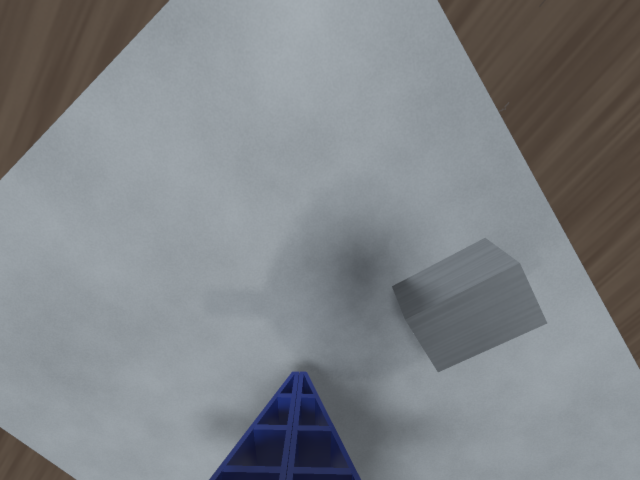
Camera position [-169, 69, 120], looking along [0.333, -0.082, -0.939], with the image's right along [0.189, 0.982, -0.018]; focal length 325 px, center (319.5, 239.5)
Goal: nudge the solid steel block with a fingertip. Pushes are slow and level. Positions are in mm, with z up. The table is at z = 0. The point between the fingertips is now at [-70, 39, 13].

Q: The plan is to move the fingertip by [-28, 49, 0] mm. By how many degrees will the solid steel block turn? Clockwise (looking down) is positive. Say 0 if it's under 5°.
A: 17
